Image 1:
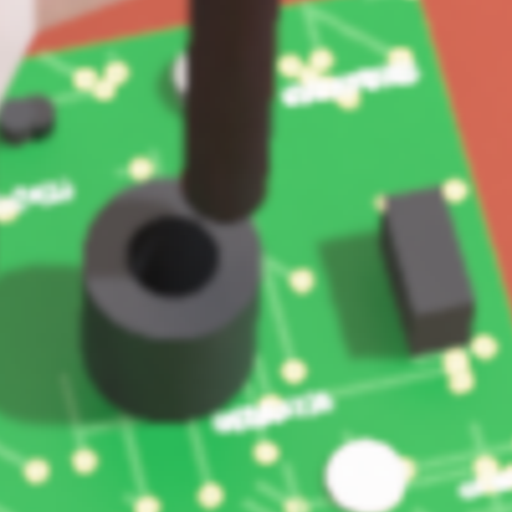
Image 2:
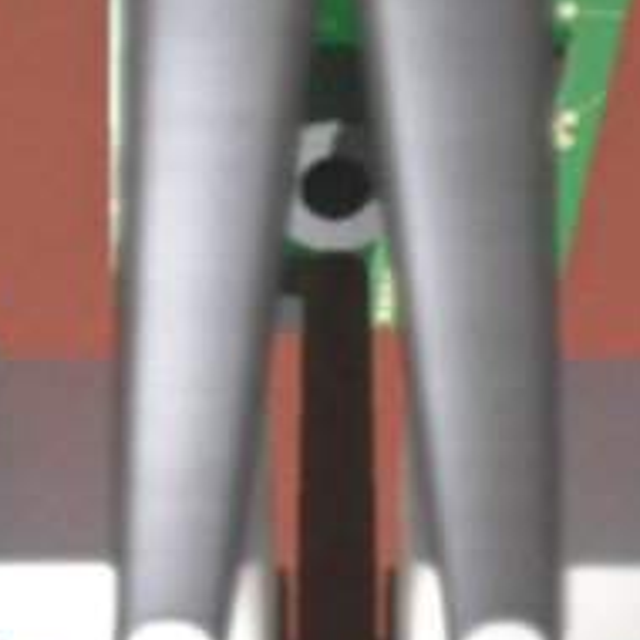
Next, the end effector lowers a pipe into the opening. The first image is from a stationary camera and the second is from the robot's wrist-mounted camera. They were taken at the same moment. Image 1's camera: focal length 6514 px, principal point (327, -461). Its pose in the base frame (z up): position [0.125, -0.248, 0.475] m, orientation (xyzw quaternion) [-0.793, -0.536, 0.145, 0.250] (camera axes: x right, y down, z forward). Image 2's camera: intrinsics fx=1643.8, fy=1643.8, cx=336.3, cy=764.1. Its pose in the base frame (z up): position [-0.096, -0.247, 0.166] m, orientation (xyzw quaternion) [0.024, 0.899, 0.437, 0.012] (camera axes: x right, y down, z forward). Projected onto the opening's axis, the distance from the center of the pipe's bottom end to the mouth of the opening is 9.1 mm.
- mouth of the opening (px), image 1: (172, 256)
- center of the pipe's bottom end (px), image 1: (224, 185)
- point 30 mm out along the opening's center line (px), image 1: (179, 71)
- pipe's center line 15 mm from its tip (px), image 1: (229, 92)
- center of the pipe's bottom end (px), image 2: (336, 278)
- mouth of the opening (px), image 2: (334, 189)
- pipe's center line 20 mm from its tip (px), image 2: (336, 409)
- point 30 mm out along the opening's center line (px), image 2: (334, 379)
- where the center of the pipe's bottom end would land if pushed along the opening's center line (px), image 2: (336, 225)
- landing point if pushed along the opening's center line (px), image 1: (221, 239)

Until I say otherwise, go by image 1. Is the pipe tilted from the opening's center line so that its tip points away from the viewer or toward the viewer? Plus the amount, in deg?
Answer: 0 degrees

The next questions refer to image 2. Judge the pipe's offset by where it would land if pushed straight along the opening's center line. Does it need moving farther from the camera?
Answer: No.

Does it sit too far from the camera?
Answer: Yes.
